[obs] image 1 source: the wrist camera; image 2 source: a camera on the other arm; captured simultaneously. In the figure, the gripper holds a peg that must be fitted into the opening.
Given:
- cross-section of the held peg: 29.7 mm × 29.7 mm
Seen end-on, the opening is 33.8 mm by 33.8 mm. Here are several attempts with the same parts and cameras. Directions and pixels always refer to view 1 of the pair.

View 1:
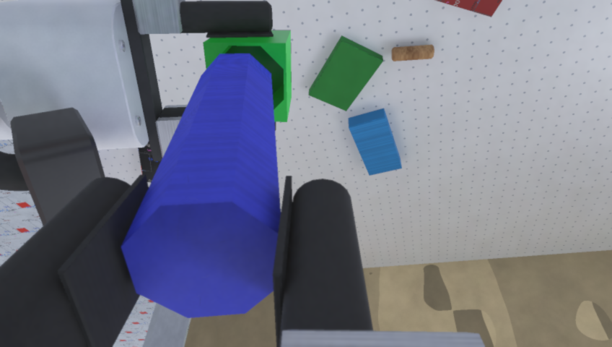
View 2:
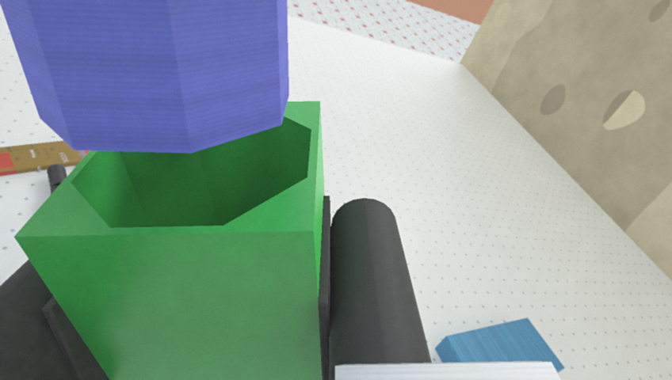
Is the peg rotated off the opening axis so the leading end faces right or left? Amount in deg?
Left, 7°
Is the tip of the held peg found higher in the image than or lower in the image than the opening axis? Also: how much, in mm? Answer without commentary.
Higher, 0.6 mm
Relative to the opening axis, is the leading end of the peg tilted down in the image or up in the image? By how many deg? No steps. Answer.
Up, 3°
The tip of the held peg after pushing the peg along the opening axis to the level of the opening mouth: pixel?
(241, 82)
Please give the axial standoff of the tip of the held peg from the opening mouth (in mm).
9.4 mm

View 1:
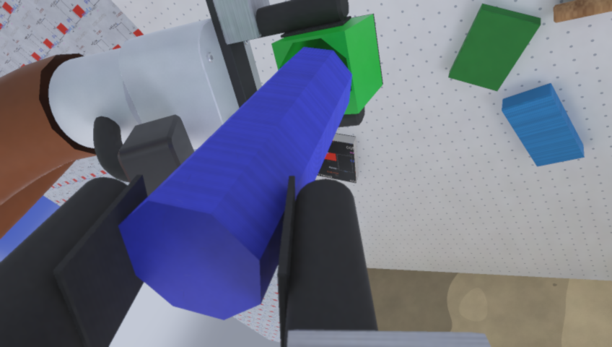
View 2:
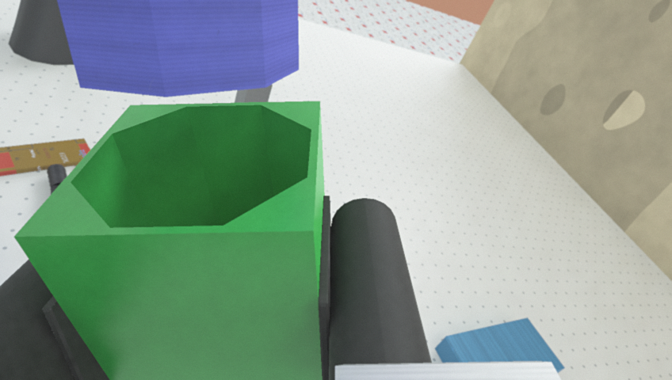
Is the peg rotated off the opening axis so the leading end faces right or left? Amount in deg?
Left, 10°
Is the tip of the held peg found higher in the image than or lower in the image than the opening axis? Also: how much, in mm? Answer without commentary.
Higher, 1.8 mm
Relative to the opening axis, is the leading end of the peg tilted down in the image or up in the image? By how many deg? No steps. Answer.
0°
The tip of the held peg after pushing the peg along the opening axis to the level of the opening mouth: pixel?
(326, 76)
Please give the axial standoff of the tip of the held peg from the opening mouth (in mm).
11.2 mm
